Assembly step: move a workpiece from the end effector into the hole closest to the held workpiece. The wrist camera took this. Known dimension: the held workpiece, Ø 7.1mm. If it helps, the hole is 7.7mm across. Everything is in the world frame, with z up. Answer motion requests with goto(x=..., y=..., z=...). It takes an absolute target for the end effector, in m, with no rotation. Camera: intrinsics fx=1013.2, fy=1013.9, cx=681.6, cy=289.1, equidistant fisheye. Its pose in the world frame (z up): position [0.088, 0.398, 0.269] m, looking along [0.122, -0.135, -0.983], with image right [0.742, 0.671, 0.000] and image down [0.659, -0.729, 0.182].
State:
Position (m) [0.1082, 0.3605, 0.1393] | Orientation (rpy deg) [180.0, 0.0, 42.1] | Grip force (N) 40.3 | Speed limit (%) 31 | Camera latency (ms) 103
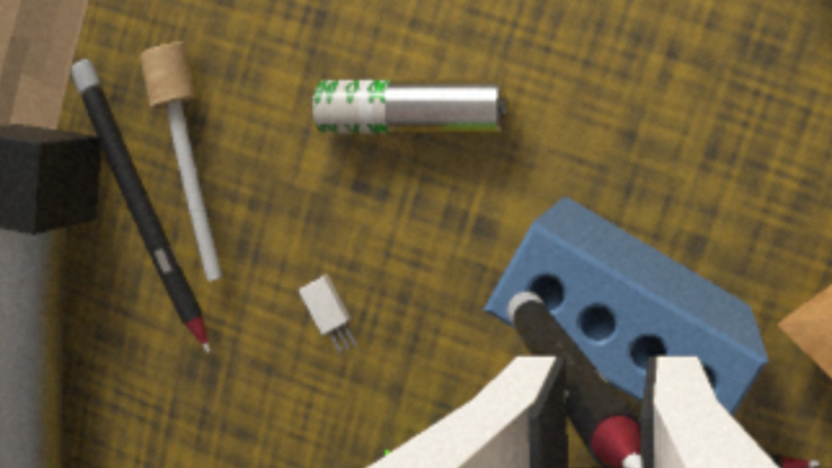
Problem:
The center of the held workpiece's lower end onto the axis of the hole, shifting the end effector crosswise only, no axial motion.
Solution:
goto(x=0.1098, y=0.3619, z=0.1393)
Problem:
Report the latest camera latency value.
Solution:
103 ms
